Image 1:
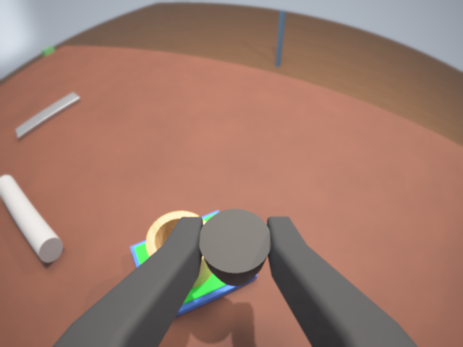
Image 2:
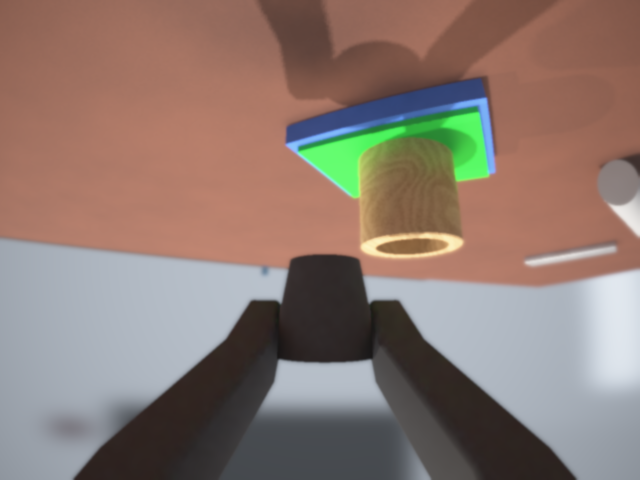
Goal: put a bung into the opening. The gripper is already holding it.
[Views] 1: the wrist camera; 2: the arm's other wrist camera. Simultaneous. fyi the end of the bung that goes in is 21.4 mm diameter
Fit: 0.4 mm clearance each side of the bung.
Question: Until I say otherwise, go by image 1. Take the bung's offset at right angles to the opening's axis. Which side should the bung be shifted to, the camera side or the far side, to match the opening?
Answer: The far side, 21.9 mm.
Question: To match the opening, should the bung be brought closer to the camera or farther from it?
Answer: Farther
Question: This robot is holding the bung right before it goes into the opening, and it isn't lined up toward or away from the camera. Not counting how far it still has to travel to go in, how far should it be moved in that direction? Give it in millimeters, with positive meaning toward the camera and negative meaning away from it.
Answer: -21.9 mm
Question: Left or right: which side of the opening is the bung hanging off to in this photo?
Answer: right
